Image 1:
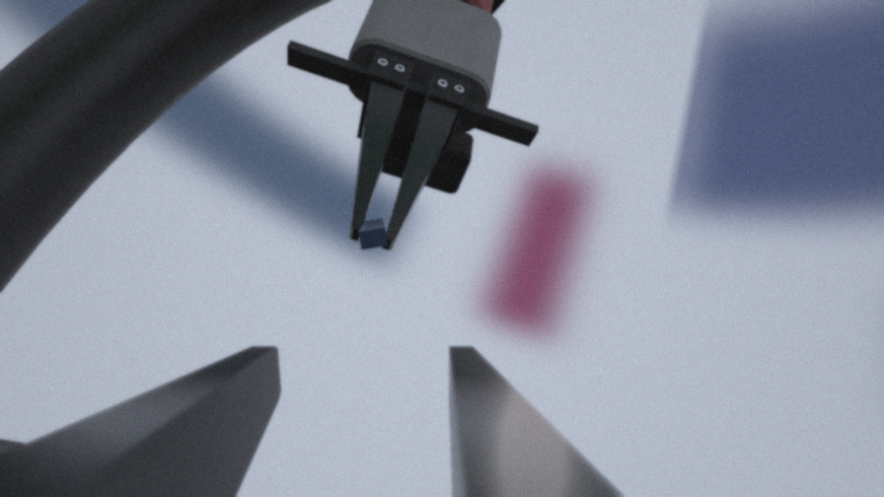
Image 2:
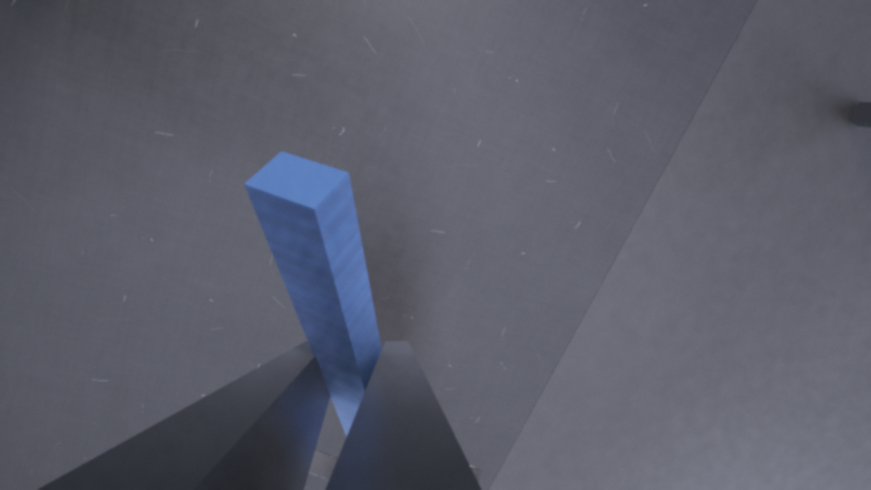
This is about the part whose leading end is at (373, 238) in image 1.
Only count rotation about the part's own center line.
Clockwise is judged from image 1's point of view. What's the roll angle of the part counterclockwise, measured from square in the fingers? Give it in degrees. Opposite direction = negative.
+26
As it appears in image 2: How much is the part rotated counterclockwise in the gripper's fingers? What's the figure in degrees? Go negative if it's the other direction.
-26
